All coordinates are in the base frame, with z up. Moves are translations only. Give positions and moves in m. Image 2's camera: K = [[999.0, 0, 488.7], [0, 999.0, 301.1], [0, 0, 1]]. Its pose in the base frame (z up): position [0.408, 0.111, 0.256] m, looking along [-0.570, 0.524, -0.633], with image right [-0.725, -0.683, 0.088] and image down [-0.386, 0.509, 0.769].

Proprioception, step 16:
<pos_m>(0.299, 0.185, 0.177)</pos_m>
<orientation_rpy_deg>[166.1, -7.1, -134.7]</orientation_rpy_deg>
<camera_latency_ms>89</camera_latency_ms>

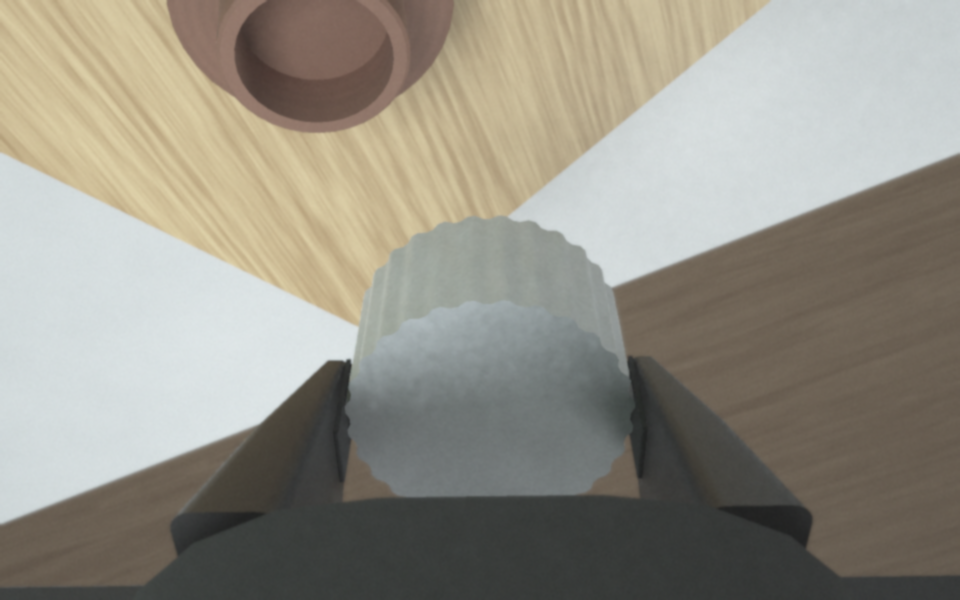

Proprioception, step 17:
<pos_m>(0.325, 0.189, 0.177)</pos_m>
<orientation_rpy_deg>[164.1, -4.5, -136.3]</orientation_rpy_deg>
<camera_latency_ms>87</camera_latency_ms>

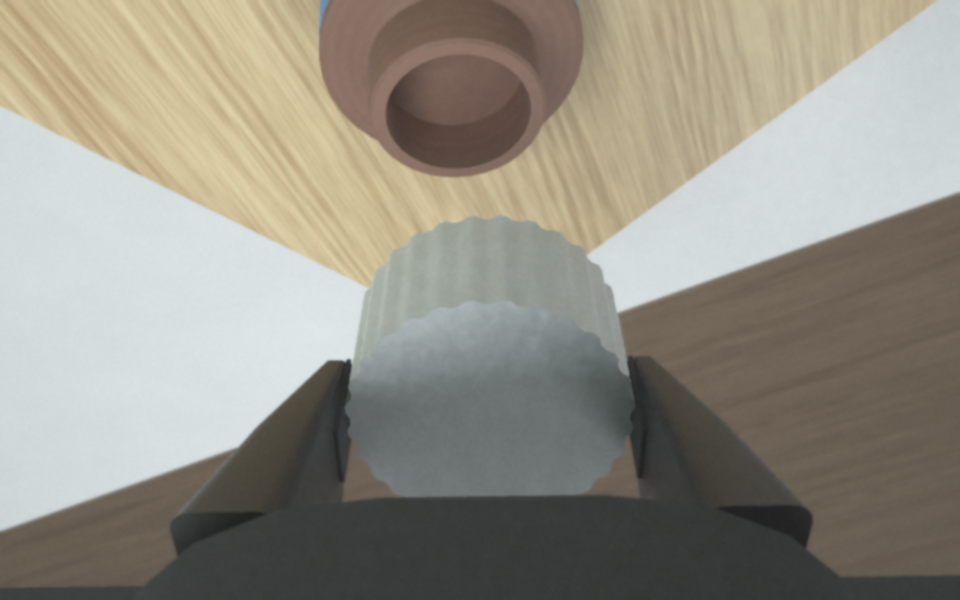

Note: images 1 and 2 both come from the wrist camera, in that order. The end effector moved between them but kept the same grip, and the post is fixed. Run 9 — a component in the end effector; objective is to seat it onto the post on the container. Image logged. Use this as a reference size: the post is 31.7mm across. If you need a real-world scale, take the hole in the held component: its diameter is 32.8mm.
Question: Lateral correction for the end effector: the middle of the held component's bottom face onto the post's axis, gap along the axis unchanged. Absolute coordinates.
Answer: (0.325, 0.190, 0.177)
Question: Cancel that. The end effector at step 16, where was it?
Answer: (0.299, 0.185, 0.177)
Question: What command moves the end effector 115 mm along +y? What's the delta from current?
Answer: (0.000, 0.115, 0.000)
